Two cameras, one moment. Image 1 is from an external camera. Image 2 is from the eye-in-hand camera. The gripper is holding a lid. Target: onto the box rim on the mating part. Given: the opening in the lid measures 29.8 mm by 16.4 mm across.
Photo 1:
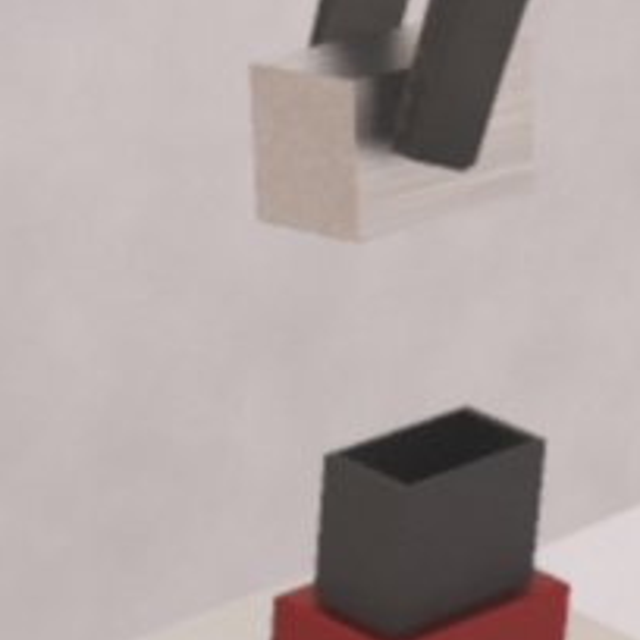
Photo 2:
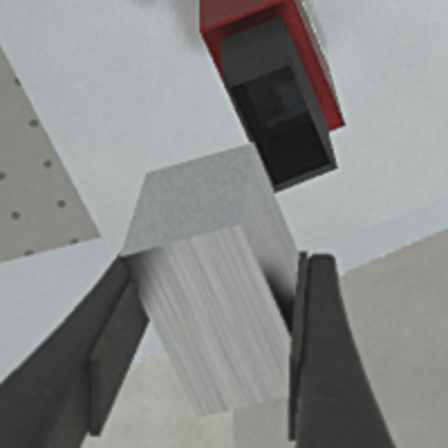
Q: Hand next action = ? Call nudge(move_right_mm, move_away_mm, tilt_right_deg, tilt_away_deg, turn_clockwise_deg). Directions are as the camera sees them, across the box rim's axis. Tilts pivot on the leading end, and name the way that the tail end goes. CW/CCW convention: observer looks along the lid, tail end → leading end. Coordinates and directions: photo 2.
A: nudge(11.1, -2.4, 8, -3, -2)
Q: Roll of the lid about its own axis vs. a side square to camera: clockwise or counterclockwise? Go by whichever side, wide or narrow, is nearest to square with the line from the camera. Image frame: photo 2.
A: Counterclockwise
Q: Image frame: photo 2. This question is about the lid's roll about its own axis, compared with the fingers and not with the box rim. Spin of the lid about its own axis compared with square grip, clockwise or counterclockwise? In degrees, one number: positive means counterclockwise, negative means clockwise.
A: +18.9
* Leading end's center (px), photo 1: (396, 207)
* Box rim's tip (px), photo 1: (436, 447)
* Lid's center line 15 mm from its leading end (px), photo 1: (392, 96)
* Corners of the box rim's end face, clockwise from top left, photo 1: (323, 454), (466, 405), (547, 439), (404, 491)
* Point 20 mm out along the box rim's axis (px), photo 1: (448, 307)
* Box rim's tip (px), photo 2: (281, 126)
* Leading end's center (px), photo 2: (233, 233)
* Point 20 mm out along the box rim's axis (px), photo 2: (290, 180)
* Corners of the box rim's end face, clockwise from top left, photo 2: (222, 82), (290, 55), (338, 168), (273, 194)
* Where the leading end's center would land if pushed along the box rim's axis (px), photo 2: (228, 143)
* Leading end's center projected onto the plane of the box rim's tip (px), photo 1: (379, 418)
